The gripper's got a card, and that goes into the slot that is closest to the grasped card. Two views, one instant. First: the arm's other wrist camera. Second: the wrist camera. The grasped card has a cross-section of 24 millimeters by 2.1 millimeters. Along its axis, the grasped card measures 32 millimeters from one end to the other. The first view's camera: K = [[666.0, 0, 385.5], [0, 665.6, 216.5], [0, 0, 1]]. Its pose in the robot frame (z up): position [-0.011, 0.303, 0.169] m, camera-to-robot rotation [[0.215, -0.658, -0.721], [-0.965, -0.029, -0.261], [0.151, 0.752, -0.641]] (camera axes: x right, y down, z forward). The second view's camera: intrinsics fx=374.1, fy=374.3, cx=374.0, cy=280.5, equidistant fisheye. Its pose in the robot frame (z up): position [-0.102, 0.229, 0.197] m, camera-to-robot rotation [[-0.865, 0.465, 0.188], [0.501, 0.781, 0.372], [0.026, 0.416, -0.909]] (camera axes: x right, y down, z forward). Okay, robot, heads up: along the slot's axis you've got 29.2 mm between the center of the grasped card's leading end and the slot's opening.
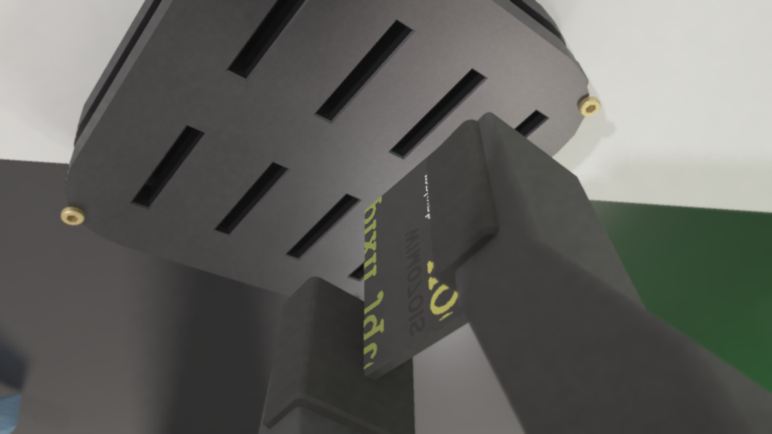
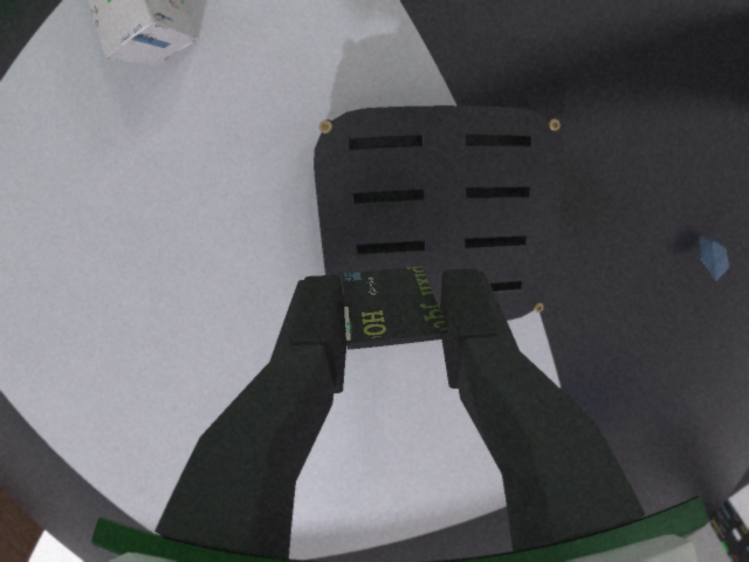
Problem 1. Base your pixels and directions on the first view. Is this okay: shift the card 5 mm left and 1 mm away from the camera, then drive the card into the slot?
Not yet. Swing the card's back end 7° right and 3° away from the camera, pivoting on its leading end. Then make that move, and slide it straight in.

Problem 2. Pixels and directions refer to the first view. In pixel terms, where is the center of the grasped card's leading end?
(414, 173)

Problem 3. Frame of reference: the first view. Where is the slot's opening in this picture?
(362, 75)

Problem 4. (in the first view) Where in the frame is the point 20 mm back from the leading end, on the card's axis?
(421, 271)

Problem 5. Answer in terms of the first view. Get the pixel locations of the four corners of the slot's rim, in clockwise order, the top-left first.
(396, 21), (412, 31), (331, 122), (315, 114)

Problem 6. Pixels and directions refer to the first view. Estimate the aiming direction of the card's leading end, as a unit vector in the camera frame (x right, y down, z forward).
[-0.02, -0.75, 0.67]

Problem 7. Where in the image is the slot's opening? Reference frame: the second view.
(391, 247)

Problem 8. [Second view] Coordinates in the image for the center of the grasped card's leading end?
(382, 272)

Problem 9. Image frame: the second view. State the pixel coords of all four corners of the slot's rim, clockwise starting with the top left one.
(356, 245), (424, 241), (425, 250), (357, 254)

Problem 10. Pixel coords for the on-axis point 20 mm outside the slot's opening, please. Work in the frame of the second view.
(395, 268)

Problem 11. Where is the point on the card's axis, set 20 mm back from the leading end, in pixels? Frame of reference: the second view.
(391, 311)

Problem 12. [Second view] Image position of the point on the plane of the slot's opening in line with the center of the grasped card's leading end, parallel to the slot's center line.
(378, 241)

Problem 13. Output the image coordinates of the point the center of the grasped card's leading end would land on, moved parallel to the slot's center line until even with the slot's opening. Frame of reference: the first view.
(387, 65)

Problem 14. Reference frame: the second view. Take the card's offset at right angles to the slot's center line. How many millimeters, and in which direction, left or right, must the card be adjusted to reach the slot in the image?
4 mm, right

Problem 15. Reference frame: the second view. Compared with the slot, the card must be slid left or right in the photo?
Right
